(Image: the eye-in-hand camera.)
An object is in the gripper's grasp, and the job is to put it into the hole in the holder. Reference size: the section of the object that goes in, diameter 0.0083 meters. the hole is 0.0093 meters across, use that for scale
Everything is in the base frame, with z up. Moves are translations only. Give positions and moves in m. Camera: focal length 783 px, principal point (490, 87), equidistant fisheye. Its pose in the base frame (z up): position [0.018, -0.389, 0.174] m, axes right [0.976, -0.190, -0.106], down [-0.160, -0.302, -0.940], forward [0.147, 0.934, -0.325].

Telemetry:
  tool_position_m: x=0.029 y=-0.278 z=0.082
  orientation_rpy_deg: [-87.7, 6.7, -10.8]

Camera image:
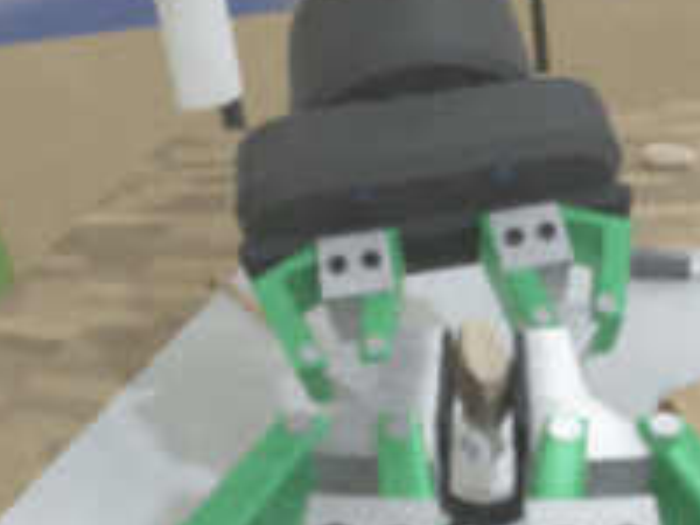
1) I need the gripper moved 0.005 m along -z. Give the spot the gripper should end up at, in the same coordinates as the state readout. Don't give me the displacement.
x=0.029 y=-0.278 z=0.077

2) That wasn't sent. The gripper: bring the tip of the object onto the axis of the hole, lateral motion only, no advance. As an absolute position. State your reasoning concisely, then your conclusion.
Now at x=0.029 y=-0.278 z=0.082
Move by x=-0.001 y=-0.002 z=-0.001
x: 0.029 - 0.001 = 0.028
y: -0.278 - 0.002 = -0.280
z: 0.082 - 0.001 = 0.081
Final answer: x=0.028 y=-0.280 z=0.081
